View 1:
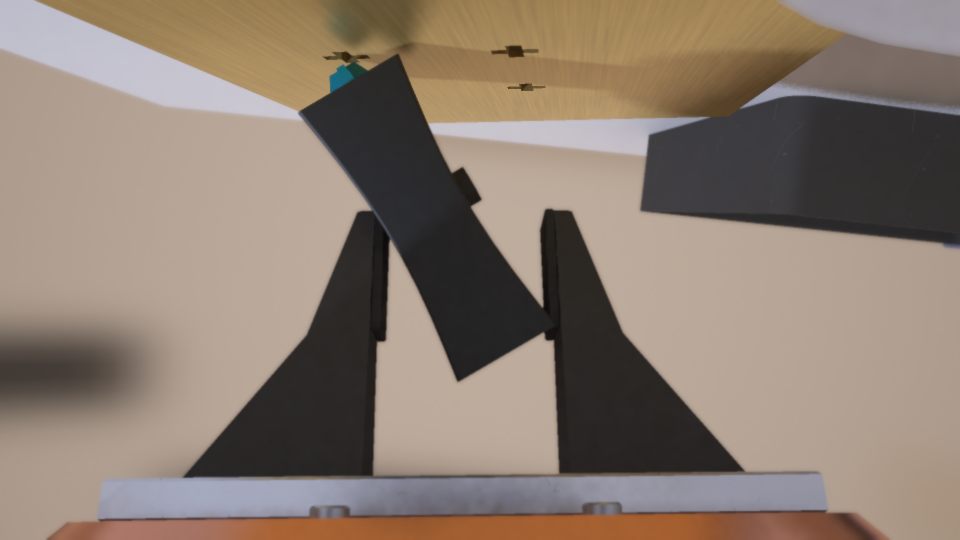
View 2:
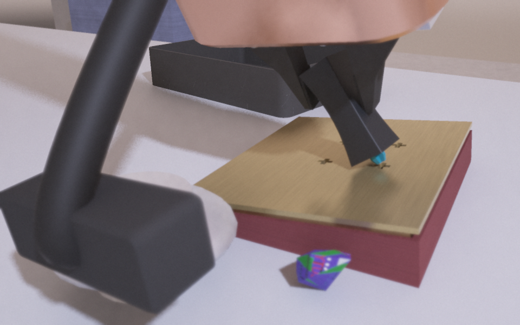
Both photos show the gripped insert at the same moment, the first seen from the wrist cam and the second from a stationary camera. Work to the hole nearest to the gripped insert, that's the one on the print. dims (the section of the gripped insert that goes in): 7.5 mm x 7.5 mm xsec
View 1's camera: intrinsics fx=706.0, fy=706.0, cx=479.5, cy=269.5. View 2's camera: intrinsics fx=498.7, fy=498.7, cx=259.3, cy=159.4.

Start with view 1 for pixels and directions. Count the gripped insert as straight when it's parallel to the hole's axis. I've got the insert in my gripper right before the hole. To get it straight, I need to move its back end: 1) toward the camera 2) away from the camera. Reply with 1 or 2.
2

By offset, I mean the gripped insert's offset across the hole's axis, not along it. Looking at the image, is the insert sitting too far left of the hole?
Yes

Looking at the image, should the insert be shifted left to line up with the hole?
No

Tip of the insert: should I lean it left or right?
Right.

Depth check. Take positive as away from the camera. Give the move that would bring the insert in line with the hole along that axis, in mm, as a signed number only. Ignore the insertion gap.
+1.5

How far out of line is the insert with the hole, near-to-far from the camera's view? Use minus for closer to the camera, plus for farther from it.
-1.5 mm
